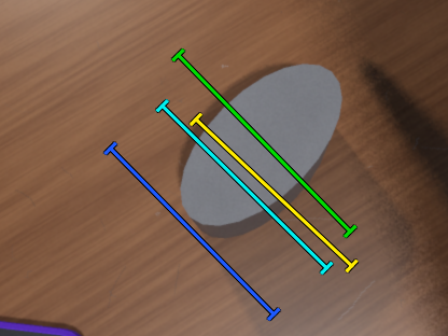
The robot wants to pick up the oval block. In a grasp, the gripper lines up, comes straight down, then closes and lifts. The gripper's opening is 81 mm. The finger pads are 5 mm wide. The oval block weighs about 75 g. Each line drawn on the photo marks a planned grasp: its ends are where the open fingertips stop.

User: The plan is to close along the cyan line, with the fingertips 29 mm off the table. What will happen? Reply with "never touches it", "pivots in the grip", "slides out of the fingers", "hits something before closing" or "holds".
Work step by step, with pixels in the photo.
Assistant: Open fingertips: (162, 105) and (326, 267)
Way in: clear.
The fingers overlap it by 16 mm from their tips.
Width at the pads: 33 mm
Once gripped, the pads press on it about 10° from head-on.
Weight: about 75 g
Center of mass: (262, 156), 13 mm horizontally from the middle of where it's gripped
The pads can hold that.
Answer: holds
